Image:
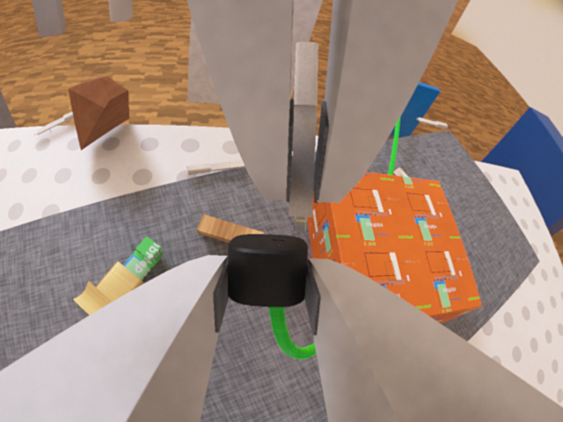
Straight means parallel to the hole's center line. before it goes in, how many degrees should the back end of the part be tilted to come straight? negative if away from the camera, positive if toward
+2°
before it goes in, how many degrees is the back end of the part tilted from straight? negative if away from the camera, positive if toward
-2°
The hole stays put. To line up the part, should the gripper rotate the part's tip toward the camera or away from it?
Rotate the tip 2° away from the camera.
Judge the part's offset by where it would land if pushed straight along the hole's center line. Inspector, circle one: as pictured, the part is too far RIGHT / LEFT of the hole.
Right
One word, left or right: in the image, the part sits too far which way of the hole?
right
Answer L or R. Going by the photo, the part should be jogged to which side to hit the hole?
L
